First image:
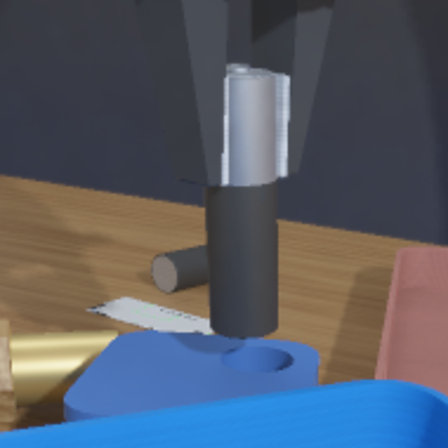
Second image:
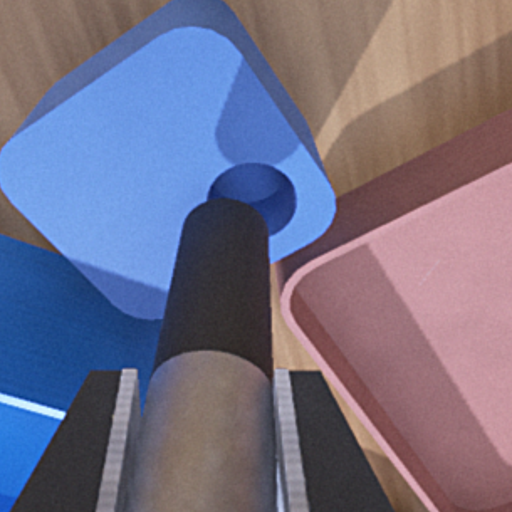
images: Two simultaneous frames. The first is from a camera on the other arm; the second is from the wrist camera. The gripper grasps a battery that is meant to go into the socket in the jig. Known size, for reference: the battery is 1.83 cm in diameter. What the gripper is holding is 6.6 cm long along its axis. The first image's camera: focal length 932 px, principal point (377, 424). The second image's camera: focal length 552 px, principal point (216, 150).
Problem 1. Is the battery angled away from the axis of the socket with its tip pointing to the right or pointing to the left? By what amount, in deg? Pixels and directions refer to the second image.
Right, 4 deg

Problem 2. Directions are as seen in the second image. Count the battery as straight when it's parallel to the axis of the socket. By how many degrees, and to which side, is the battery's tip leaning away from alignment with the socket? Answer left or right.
4 degrees, right

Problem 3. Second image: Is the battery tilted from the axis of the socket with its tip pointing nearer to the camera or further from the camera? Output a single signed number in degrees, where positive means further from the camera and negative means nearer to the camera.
0

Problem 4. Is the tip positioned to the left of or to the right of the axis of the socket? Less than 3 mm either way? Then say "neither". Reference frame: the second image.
Left

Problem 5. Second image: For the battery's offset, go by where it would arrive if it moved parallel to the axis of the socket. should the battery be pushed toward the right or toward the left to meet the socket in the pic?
toward the right

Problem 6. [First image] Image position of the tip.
(244, 326)

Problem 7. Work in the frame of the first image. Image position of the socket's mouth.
(257, 358)

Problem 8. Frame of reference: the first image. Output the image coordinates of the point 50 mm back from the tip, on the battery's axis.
(239, 136)

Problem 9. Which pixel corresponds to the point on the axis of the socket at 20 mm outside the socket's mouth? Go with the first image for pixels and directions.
(258, 289)

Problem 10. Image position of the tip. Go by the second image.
(225, 234)

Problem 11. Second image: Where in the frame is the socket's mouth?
(251, 203)

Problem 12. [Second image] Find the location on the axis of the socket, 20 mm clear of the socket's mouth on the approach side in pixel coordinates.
(257, 257)

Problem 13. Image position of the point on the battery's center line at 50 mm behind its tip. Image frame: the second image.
(205, 462)

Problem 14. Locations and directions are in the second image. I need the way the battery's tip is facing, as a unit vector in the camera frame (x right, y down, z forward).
[0.07, -0.45, 0.89]

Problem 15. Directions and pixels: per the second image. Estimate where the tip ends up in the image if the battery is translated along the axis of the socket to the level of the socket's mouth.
(224, 206)

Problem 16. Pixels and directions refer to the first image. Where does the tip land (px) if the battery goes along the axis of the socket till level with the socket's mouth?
(244, 365)

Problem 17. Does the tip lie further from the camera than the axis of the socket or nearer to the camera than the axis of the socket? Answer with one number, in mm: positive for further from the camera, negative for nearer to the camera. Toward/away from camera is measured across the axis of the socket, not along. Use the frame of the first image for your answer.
-5.1

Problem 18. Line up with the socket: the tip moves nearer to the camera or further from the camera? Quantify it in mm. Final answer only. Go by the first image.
Further, 5.1 mm

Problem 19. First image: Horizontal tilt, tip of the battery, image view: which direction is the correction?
Left

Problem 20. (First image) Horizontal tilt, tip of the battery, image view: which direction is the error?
Right
